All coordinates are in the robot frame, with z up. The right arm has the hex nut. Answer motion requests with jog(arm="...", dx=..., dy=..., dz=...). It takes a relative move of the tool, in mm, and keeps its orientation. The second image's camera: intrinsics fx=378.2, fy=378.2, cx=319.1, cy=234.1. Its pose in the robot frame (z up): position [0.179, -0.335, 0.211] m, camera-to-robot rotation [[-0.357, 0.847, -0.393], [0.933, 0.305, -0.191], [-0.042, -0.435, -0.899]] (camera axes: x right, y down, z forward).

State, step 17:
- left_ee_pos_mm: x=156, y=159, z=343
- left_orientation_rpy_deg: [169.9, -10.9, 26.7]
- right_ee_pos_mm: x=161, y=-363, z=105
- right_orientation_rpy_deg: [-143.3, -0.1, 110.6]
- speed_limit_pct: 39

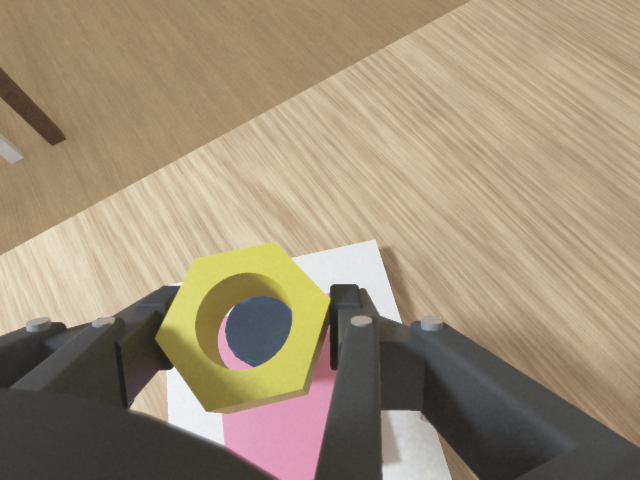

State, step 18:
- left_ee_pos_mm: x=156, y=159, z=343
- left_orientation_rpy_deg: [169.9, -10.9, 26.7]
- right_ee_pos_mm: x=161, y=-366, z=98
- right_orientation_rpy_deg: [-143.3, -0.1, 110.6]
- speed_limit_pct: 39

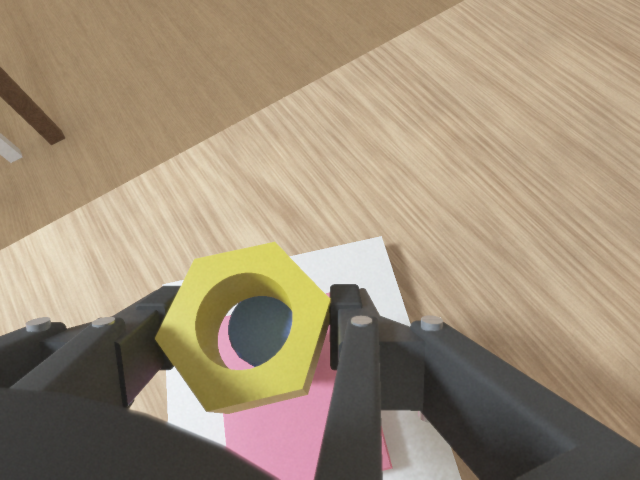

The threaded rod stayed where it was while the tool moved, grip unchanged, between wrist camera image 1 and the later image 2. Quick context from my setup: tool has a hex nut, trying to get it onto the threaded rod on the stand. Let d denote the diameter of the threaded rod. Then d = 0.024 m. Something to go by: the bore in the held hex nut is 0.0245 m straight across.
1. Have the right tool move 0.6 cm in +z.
jog(arm="right", dx=0, dy=0, dz=6)

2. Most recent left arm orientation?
[169.9, -10.9, 26.7]

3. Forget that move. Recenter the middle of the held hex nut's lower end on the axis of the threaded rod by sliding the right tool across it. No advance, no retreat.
jog(arm="right", dx=-4, dy=0, dz=0)
